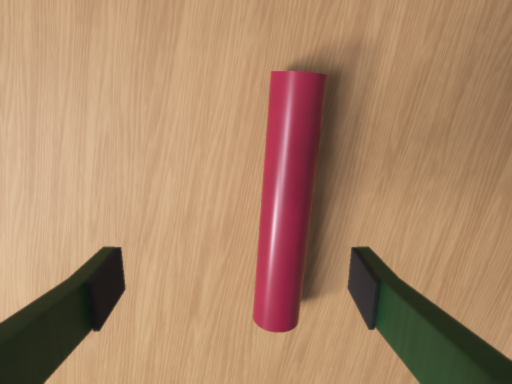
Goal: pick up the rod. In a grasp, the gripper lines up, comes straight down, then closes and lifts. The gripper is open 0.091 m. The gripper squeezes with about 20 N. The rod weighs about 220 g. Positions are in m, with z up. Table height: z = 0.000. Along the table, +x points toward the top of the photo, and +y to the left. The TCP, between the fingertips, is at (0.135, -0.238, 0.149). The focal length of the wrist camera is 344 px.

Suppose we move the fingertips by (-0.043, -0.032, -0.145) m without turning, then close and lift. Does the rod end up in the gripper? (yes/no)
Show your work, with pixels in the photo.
Open fingertips: (226, 228) and (333, 228)
Their height above the table: 0.004 m
Way in: clear.
The fingers overlap it by 0.036 m from their tips.
Width at the pads: 0.040 m
Once gripped, the pads press on it head-on.
Weight: about 220 g
Center of mass: (286, 207), 0.025 m horizontally from the middle of where it's gripped
The pads can hold that.
Answer: yes
